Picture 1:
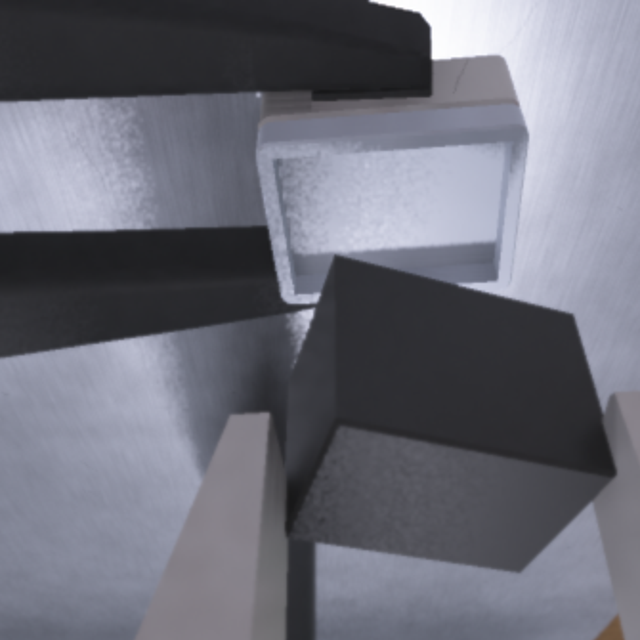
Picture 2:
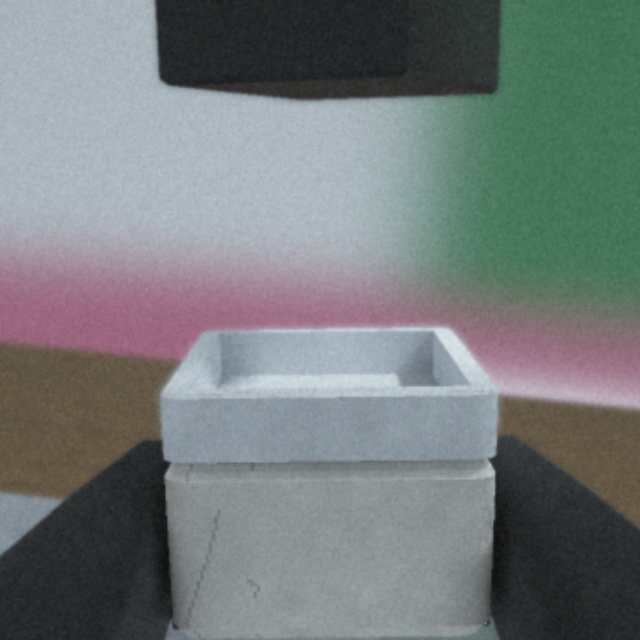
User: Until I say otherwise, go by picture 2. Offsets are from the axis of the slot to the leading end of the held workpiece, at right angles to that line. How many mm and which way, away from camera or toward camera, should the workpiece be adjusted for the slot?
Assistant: 2.9 mm toward the camera.
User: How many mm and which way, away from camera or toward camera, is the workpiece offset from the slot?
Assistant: 2.9 mm away from the camera.
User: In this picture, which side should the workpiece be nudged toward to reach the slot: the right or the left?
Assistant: It should be nudged toward the left.
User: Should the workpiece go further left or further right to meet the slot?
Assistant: left
